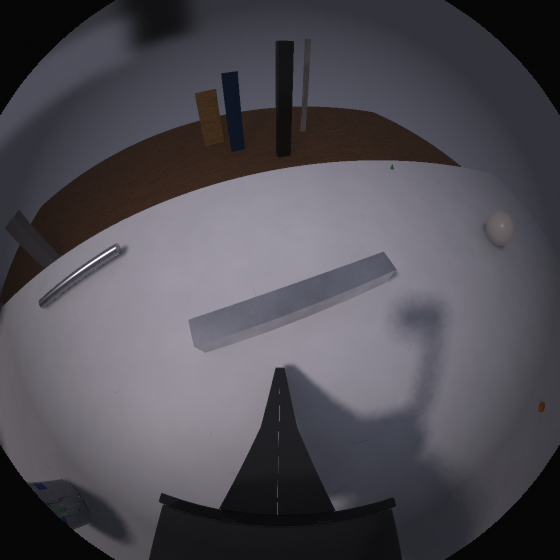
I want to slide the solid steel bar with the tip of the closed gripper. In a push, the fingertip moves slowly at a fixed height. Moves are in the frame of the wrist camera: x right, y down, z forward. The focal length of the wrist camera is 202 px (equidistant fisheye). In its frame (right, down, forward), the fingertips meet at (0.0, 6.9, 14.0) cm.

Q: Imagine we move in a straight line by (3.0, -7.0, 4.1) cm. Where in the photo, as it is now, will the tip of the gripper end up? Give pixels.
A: (312, 279)

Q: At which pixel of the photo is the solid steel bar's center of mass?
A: (302, 300)

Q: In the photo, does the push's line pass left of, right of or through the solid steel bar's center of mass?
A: Through it

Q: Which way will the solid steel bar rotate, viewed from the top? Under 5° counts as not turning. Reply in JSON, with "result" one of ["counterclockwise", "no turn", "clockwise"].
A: {"result": "no turn"}

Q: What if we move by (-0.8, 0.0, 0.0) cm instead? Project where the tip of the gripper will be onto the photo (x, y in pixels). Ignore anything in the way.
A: (269, 372)

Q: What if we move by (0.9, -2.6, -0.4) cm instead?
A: (293, 341)
